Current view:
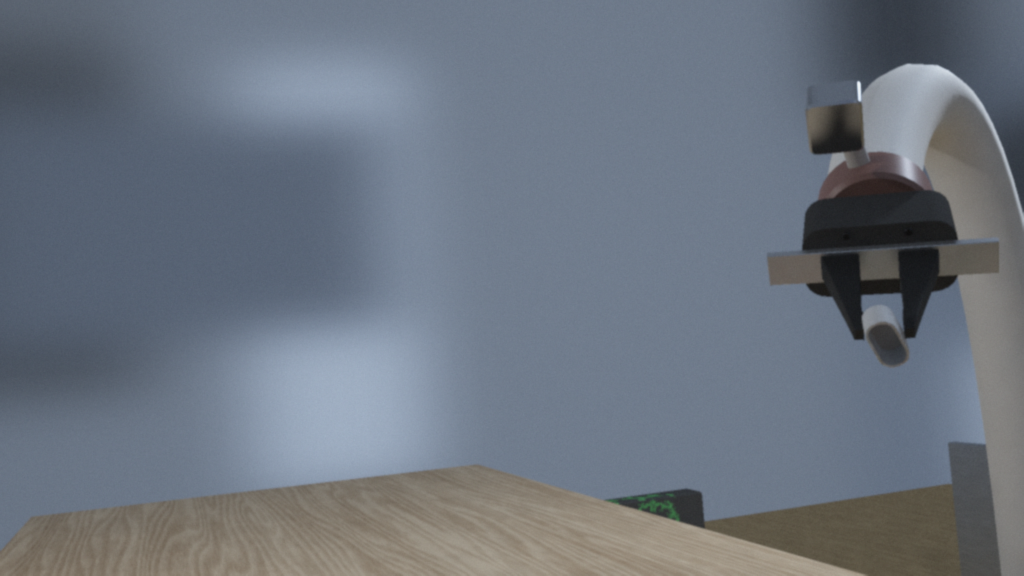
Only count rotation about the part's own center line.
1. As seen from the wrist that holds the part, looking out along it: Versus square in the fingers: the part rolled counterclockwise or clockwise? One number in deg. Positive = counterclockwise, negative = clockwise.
-22.0

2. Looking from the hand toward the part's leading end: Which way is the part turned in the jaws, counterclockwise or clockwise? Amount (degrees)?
22.0 degrees clockwise

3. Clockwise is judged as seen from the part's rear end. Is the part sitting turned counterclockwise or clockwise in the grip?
clockwise
